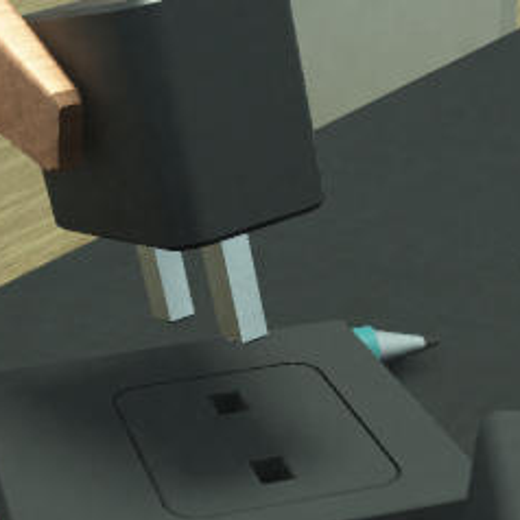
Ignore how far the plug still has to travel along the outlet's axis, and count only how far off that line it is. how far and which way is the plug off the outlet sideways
5.4 mm left
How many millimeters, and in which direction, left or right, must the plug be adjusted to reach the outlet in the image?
5.4 mm, right
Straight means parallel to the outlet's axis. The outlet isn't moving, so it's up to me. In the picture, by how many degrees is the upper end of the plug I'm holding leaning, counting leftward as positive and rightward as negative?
10°
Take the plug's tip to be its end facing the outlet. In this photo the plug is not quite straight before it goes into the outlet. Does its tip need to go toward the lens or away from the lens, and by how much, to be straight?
Away from the lens, 9°
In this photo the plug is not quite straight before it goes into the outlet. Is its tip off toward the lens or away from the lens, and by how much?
Toward the lens, 9°
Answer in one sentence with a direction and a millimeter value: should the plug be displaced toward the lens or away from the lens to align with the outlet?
It should be displaced 5.2 mm toward the lens.
